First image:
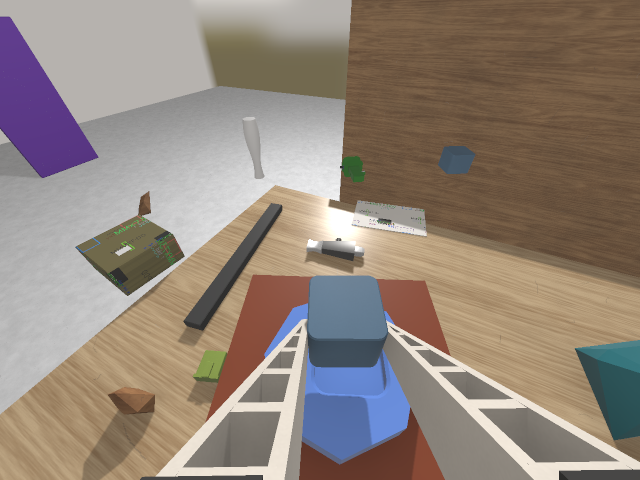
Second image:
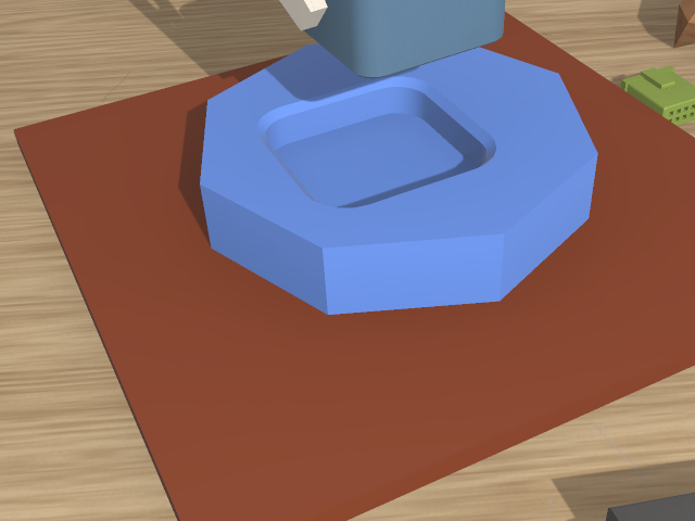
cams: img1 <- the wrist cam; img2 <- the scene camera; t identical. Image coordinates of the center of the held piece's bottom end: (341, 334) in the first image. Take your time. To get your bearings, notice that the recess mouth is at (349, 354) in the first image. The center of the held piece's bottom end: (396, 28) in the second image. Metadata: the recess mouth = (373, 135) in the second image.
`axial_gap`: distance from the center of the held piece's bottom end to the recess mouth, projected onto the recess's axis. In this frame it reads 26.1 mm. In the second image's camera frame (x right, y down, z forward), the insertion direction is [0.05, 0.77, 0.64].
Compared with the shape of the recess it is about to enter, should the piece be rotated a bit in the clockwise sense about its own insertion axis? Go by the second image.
Yes
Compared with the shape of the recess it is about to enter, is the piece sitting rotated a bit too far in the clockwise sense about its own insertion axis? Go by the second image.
No
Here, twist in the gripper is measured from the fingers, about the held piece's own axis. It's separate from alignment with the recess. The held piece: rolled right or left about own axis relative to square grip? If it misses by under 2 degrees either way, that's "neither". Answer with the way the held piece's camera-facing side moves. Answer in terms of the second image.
neither
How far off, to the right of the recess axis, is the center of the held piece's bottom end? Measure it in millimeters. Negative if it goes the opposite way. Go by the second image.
5.9
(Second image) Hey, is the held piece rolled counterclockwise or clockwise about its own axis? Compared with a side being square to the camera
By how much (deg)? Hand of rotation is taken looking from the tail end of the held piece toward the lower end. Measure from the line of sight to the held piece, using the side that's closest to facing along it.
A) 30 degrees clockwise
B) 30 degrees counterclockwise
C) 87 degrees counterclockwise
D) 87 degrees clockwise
B
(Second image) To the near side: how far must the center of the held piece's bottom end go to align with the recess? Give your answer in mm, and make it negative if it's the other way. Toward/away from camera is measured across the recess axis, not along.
2.6
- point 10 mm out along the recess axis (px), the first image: (350, 347)
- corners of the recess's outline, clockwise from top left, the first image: (317, 321), (379, 324), (389, 395), (313, 391)
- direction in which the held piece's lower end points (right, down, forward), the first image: [0.00, 0.74, 0.67]
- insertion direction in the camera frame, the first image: [0.00, 0.74, 0.67]
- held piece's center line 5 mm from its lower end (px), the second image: (395, 6)
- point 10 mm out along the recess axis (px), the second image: (371, 98)
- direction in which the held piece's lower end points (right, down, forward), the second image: [0.05, 0.77, 0.64]
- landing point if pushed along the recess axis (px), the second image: (397, 129)
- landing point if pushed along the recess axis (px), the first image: (339, 353)
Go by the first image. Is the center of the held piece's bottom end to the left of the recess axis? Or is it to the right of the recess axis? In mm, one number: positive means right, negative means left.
-6.4
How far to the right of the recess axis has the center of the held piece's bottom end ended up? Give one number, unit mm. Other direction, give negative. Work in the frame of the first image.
-6.4
